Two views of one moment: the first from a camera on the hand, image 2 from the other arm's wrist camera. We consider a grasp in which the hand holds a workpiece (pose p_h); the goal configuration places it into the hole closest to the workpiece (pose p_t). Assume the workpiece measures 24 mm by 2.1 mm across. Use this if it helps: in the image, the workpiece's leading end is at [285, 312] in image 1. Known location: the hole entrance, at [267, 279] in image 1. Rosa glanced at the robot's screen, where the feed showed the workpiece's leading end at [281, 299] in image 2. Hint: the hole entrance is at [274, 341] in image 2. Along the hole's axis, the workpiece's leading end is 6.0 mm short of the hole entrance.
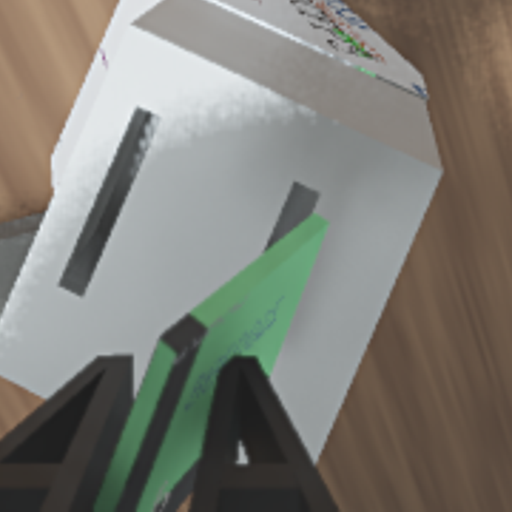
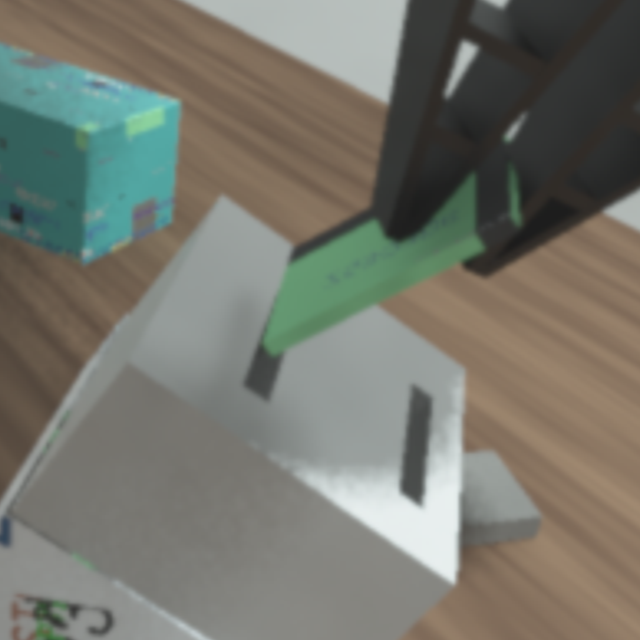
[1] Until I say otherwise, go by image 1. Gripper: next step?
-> Tilt the workpiece's rear end 21° to the right and 6° away from the viewer, pivoting on its leading end. Roll it 2° clockwise, as seen from its rear end. Move the workpiece 3 mm to the left. Then guide it straight in.

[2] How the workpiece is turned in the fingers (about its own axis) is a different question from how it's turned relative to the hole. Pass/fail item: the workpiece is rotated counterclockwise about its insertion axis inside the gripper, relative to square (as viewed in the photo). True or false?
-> False
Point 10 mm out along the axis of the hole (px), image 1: [255, 332]
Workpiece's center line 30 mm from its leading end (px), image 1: [127, 474]
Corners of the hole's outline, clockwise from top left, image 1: [294, 180], [321, 193], [240, 377], [214, 364]
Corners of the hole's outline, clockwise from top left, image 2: [278, 288], [301, 303], [268, 403], [242, 385]
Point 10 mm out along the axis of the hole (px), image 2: [320, 285]
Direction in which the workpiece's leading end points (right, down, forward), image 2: [-0.84, 0.45, 0.29]
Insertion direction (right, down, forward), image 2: [-0.60, 0.72, 0.36]
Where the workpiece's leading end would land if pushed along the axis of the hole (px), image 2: [254, 332]
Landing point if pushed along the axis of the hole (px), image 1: [290, 281]

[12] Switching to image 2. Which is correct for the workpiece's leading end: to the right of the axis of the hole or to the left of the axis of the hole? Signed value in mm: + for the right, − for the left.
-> -3

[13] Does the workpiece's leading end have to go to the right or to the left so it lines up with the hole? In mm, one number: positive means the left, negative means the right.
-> -3
